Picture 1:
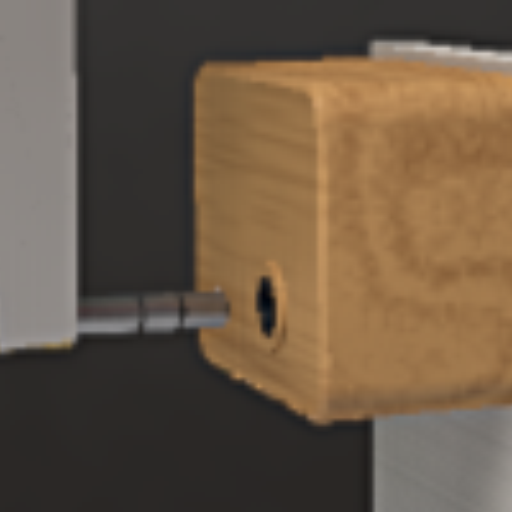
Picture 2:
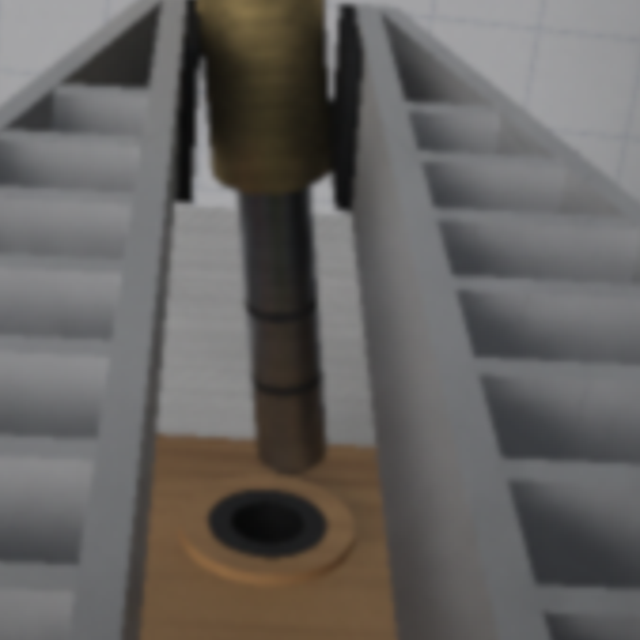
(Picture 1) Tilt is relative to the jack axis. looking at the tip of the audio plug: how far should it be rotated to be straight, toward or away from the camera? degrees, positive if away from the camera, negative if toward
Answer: -7°

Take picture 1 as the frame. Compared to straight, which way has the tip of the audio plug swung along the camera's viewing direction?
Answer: Away from the camera

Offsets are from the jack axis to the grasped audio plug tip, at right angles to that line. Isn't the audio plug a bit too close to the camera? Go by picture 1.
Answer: No
